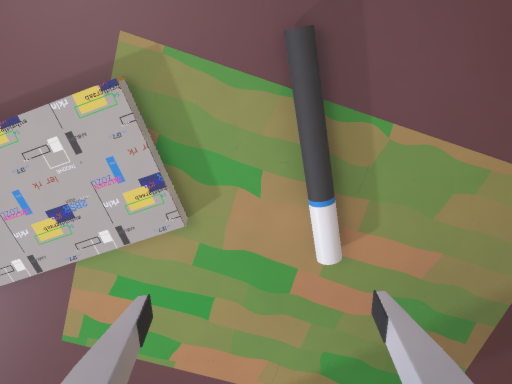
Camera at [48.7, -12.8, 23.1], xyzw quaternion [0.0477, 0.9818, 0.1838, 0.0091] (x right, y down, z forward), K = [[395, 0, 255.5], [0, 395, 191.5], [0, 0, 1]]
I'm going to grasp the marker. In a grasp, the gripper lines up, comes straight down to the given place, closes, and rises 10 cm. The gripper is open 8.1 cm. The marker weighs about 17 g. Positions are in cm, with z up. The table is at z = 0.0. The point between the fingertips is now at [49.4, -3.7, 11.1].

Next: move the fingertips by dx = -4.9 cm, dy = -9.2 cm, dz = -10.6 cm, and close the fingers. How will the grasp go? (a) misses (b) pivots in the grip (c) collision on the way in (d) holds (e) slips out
d

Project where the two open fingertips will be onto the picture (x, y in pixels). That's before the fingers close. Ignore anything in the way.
[259, 29] and [412, 25]

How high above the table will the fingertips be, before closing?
0.5 cm
